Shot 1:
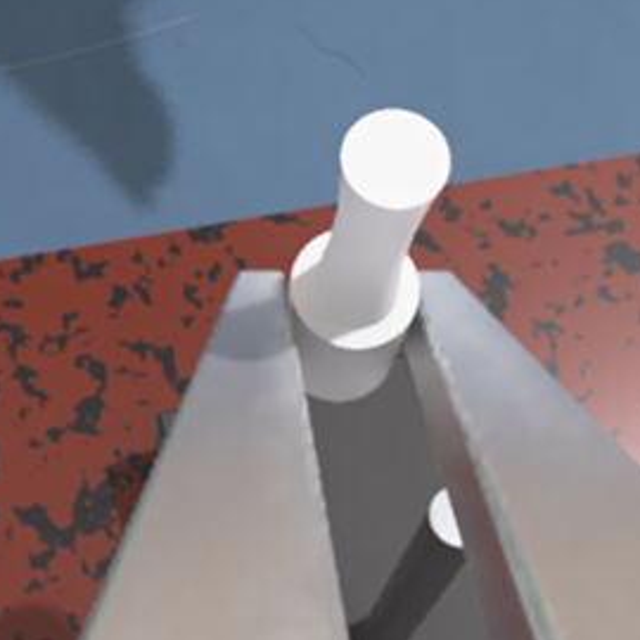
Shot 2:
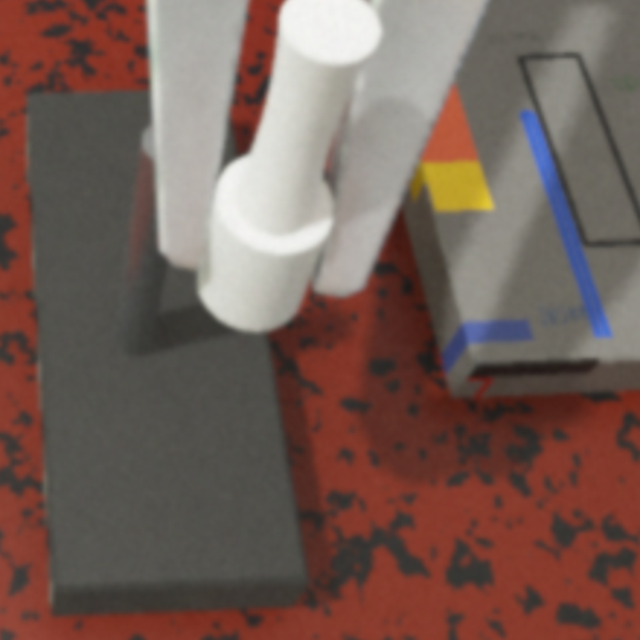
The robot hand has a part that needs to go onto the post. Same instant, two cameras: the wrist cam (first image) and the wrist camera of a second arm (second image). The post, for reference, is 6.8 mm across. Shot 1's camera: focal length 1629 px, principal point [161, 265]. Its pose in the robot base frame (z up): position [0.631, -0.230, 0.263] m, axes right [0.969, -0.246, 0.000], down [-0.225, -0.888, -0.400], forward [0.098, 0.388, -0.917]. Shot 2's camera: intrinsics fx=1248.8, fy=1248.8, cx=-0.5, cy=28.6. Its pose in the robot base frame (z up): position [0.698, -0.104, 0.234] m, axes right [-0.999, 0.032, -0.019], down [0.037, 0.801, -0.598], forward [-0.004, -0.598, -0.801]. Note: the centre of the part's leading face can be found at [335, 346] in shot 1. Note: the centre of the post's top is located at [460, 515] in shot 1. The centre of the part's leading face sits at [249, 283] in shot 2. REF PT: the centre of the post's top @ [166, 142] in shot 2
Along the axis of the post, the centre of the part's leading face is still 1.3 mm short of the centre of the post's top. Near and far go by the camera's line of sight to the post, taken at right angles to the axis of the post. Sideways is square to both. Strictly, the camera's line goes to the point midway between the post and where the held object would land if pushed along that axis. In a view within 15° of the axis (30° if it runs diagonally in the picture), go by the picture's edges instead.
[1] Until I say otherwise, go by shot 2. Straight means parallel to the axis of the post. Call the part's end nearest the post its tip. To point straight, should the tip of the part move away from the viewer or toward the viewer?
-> away

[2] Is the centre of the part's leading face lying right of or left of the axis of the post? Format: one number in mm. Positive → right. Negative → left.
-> 14.6

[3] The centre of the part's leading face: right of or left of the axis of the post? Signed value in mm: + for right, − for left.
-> 14.6

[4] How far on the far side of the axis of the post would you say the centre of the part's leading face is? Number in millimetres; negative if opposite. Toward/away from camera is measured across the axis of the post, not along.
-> -18.3

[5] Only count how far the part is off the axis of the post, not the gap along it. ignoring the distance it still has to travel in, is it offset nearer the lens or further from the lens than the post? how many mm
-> nearer the lens, 18.3 mm
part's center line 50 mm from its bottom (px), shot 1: [393, 165]
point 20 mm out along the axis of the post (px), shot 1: [495, 463]
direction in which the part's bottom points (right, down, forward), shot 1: [0.00, 0.36, 0.93]
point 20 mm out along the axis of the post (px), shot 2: [180, 57]
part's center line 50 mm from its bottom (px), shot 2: [327, 33]
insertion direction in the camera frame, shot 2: [0.02, 0.60, 0.80]
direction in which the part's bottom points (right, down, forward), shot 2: [0.01, 0.63, 0.77]
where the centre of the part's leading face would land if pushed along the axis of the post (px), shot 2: [248, 288]
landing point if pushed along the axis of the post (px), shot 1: [334, 350]
